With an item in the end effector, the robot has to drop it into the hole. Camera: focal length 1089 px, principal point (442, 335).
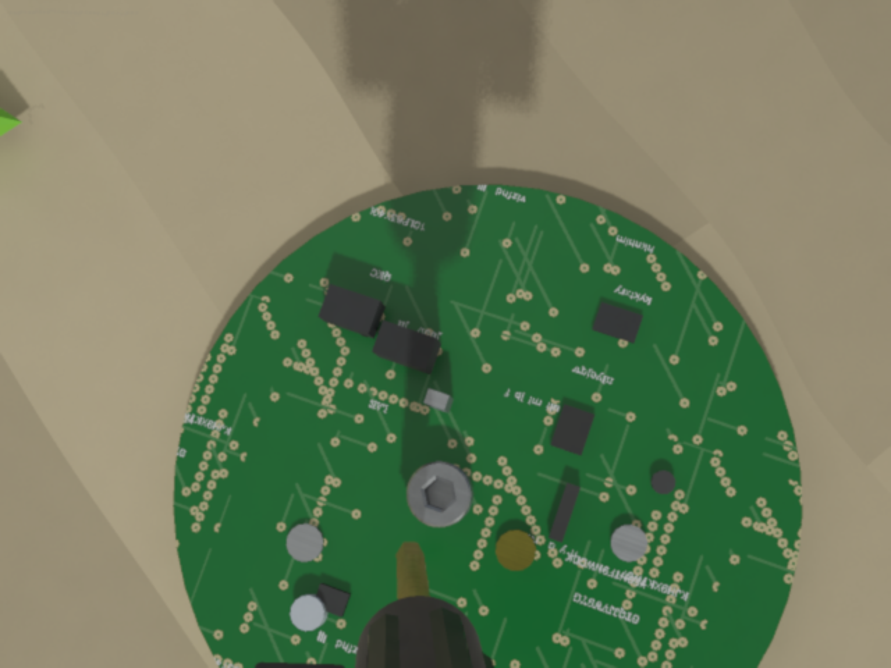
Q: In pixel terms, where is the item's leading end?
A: (410, 553)

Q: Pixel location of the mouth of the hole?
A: (438, 494)

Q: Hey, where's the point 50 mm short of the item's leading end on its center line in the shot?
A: (417, 644)

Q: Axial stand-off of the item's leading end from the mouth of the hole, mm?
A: Unclear from nearly end-on: probably 0 to 19 mm. A side view would settle it.

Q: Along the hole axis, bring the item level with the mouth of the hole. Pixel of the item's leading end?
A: (414, 552)

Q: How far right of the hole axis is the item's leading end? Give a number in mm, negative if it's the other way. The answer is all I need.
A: -4.5

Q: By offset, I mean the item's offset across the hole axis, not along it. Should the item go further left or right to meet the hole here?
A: right

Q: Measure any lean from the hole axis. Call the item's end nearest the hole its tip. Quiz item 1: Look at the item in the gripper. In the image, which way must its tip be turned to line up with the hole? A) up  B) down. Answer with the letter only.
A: B

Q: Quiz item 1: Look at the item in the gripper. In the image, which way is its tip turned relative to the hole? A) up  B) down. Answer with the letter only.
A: A

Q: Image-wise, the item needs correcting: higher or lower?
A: Higher

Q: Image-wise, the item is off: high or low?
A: Low

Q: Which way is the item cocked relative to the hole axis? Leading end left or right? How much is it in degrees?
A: left, 9 deg

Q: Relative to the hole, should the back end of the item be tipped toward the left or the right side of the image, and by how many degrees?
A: Toward the left side, 9 degrees

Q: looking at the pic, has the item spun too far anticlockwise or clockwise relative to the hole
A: anticlockwise

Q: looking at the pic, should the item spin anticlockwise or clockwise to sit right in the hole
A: clockwise
